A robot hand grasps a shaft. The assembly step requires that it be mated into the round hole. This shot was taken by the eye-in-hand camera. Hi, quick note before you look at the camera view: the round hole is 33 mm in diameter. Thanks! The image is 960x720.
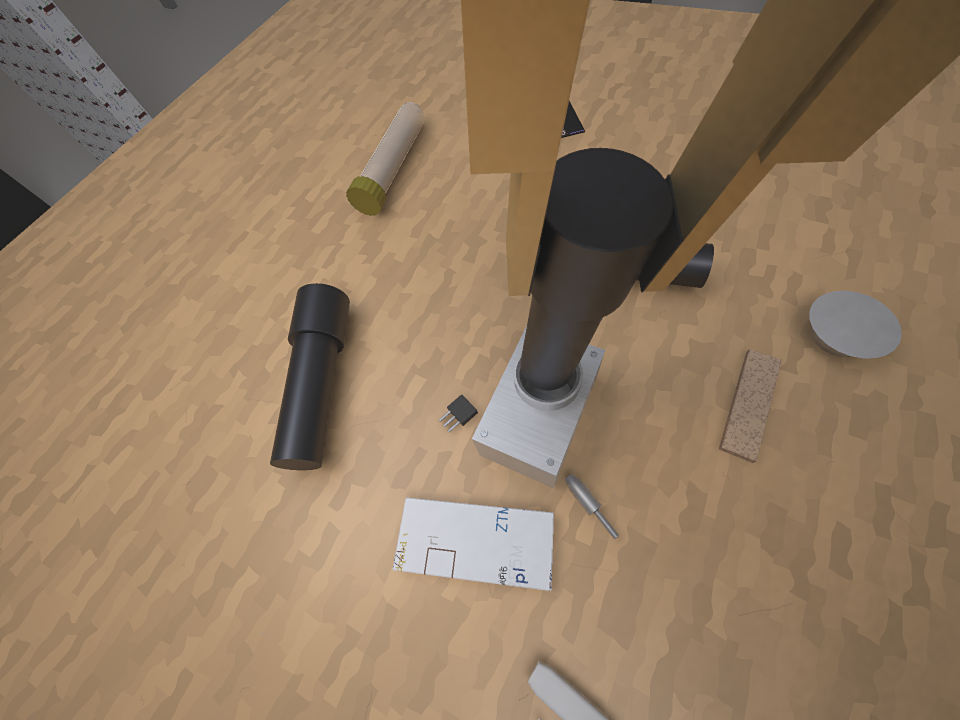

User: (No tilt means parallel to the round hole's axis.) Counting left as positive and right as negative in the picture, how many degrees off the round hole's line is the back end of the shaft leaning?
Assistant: -6°
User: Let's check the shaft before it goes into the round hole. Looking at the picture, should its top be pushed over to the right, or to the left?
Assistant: Left
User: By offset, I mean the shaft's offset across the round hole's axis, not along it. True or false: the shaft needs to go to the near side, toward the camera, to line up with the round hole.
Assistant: True
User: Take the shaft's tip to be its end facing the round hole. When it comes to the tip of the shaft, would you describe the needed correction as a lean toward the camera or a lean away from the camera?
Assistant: Toward
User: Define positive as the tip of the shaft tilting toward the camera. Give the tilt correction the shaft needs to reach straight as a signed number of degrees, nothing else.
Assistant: 3
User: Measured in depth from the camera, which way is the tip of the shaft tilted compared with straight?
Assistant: Away from the camera
